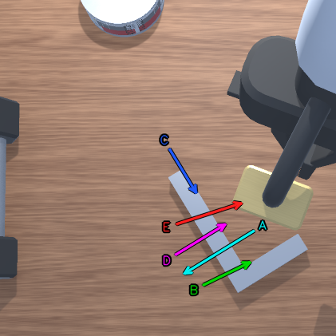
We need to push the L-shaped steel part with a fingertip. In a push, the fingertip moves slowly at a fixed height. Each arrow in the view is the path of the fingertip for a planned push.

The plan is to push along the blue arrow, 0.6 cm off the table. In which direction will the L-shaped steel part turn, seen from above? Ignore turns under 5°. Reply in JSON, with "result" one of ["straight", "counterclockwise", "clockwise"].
{"result": "straight"}
